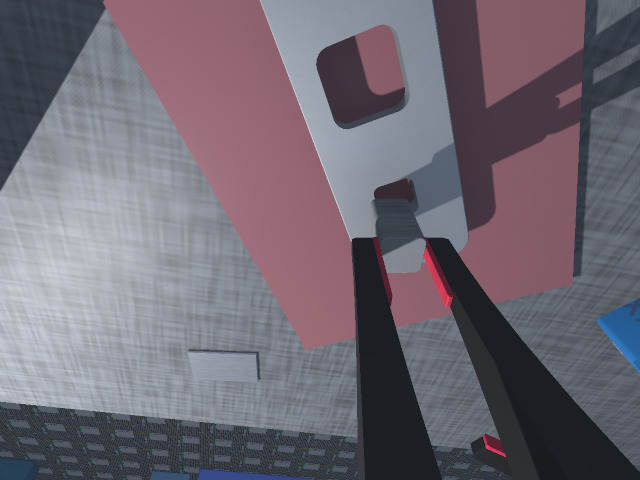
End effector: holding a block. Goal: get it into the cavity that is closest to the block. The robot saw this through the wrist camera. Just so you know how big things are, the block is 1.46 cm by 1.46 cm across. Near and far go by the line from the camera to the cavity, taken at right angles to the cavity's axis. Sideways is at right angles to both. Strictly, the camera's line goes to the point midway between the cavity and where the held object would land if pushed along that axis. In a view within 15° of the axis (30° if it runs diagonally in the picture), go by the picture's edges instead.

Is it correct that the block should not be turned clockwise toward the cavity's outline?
Yes
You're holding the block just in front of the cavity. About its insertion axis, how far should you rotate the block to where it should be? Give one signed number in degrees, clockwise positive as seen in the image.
-20°
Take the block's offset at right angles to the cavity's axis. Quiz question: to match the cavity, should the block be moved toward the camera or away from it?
Toward it
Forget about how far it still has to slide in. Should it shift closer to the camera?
Yes
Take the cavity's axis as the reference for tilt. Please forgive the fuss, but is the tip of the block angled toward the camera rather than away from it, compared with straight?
Yes
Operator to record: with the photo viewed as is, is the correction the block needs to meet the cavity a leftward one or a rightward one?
Rightward
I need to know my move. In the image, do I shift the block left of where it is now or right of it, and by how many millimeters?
Right of it, 5.0 mm
